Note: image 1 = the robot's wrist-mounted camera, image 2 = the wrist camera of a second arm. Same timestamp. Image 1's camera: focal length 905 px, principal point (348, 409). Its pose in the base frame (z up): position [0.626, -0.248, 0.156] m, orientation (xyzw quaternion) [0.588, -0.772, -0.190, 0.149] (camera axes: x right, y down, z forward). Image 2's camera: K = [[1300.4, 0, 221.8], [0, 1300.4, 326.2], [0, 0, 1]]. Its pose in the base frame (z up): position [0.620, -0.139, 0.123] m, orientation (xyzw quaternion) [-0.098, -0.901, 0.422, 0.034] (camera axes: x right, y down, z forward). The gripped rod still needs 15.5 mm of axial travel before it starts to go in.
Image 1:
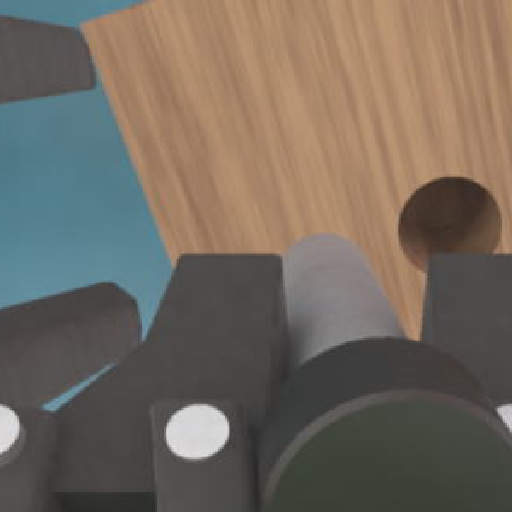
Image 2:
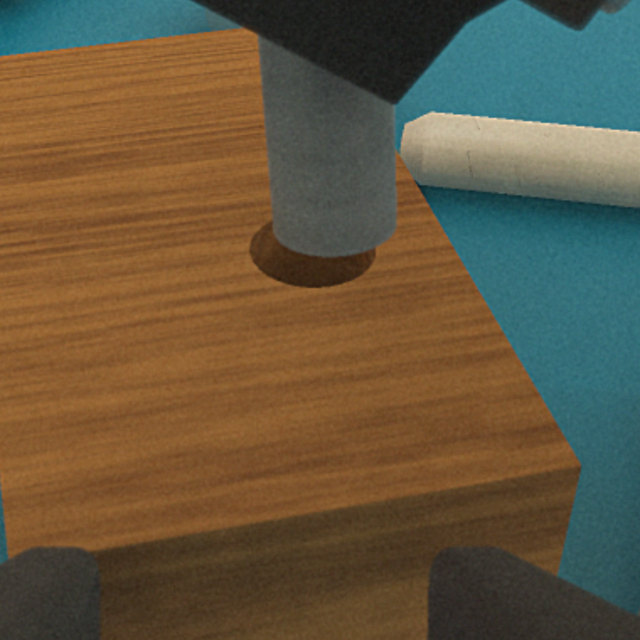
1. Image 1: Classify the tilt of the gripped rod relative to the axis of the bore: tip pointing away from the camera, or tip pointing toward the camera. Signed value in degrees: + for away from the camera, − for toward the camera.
3

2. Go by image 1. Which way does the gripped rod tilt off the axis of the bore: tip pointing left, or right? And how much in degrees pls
7° left
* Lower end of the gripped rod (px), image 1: (323, 280)
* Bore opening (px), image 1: (449, 228)
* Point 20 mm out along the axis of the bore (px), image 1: (468, 278)
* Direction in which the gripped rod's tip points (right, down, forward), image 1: [-0.11, -0.40, 0.91]
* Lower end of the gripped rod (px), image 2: (334, 224)
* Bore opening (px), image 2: (312, 248)
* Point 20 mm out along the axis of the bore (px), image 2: (317, 92)
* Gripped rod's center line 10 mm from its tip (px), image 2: (329, 129)
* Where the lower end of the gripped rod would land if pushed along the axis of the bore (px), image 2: (329, 347)
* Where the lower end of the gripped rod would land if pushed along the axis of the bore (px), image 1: (325, 242)
